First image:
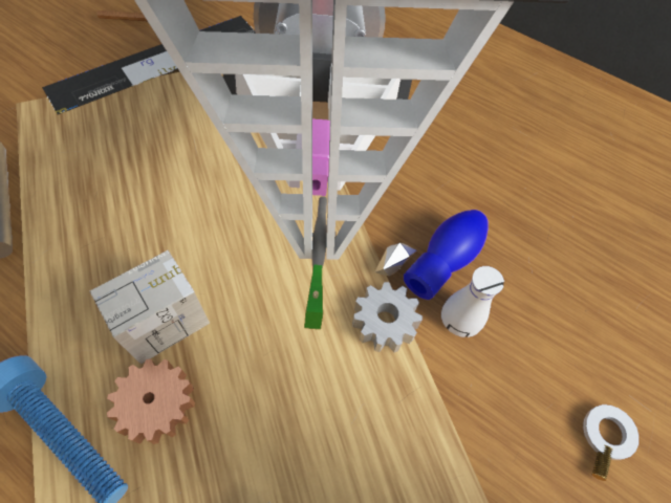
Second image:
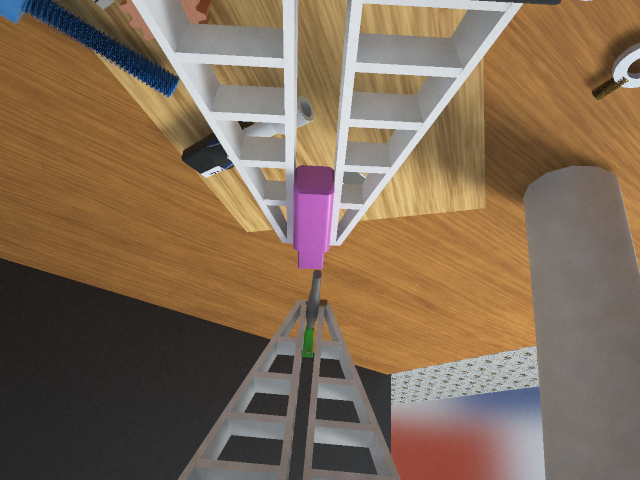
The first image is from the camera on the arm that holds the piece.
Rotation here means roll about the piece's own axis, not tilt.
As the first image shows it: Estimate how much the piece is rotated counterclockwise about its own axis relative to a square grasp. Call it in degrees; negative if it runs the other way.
-4
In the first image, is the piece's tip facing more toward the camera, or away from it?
away
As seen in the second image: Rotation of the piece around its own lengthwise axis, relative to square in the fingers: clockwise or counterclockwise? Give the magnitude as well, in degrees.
counterclockwise, 4°
